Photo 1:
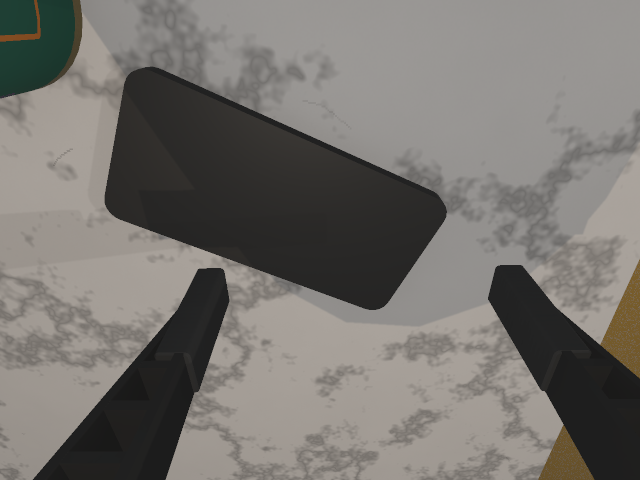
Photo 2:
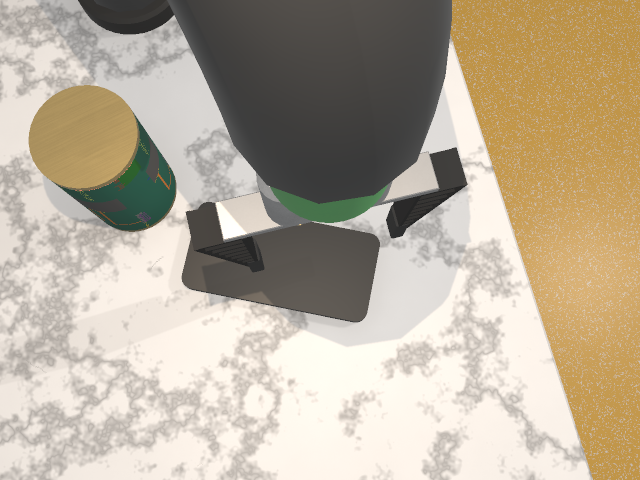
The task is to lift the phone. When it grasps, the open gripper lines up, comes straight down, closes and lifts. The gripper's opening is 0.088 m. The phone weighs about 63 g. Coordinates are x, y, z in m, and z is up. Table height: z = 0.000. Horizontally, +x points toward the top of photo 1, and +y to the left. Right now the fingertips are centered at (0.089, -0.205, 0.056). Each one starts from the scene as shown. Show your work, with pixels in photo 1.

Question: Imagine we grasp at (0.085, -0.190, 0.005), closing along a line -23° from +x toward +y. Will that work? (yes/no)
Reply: Open fingertips: (284, 294) and (359, 134)
Their height above the table: 0.005 m
Way in: clear.
The fingers overlap it by 0.003 m from their tips.
Width at the pads: 0.066 m
Once gripped, the pads press on it head-on.
Weight: about 63 g
Center of mass: (277, 205), 0.020 m horizontally from the middle of where it's gripped
The pads can hold that.
Answer: yes

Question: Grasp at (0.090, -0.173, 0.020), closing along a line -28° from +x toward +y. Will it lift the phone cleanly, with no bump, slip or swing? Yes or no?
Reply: Open fingertips: (238, 302) and (326, 136)
Their height above the table: 0.020 m
Way in: clear.
Between the pads: nothing. They close 0.011 m short of it.
Answer: No

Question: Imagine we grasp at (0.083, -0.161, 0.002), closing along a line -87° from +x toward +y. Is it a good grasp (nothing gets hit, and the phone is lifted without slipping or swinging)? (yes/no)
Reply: Open fingertips: (164, 227) and (350, 220)
Their height above the table: 0.002 m
Way in: a finger hits the phone at (152, 221).
Answer: no
